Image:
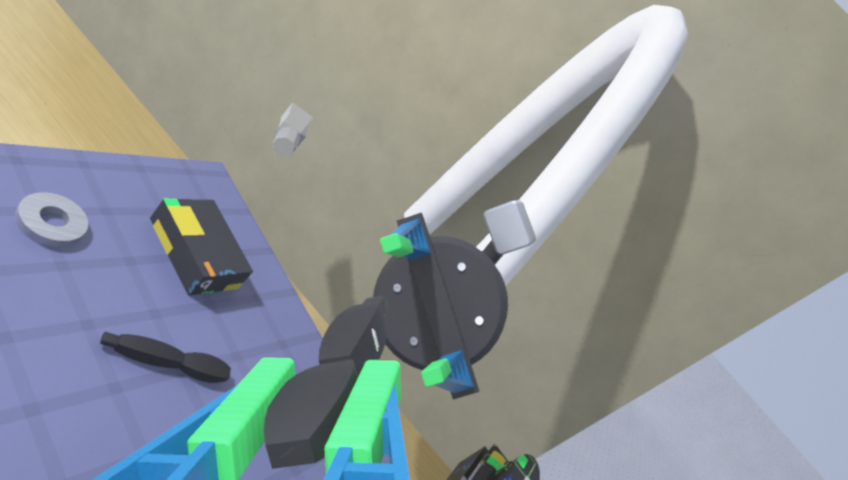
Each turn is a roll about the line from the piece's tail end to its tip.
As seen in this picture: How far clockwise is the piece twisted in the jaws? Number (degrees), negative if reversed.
-11
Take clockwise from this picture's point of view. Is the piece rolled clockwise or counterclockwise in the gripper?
Counterclockwise
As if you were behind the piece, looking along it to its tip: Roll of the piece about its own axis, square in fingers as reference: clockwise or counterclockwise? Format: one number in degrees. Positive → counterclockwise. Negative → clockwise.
11
